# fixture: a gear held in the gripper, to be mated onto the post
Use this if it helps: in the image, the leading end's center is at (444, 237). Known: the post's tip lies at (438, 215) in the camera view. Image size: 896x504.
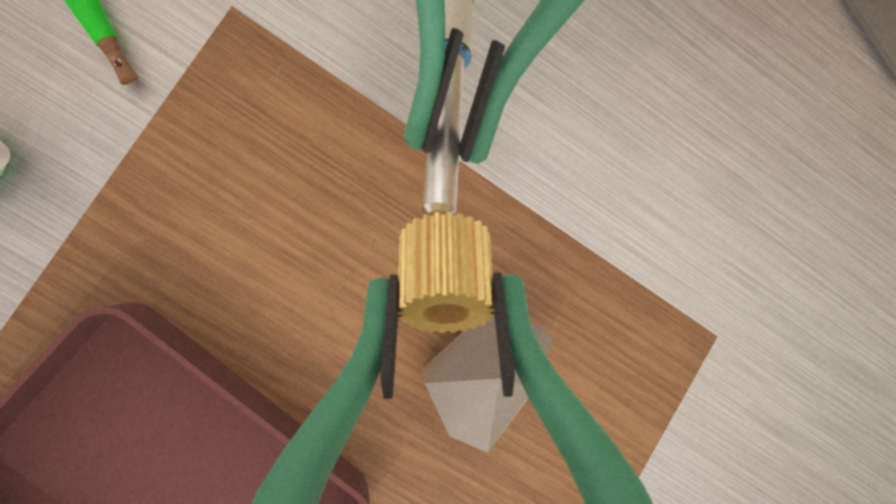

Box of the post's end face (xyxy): [427, 210, 450, 221]
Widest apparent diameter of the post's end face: 23 px
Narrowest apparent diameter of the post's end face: 11 px
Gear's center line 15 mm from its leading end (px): (445, 287)
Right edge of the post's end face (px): (450, 216)
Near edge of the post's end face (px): (438, 210)
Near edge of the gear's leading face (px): (446, 214)
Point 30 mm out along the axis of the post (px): (431, 318)
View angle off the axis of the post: 61 deg
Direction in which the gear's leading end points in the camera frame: [-0.01, -0.87, 0.49]

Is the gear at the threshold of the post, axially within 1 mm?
No
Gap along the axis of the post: 8 mm
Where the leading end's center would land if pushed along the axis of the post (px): (446, 212)
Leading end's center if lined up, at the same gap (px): (436, 240)

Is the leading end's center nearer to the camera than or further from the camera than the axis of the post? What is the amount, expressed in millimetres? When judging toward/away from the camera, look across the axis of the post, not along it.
2 mm nearer

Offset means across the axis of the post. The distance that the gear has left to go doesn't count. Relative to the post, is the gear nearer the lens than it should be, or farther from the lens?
Nearer

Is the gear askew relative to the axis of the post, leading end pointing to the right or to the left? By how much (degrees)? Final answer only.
4 deg left

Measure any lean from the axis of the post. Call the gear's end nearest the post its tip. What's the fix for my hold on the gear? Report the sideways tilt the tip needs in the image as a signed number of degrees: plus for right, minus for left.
4°

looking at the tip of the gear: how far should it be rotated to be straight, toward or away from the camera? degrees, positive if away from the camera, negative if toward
-5°
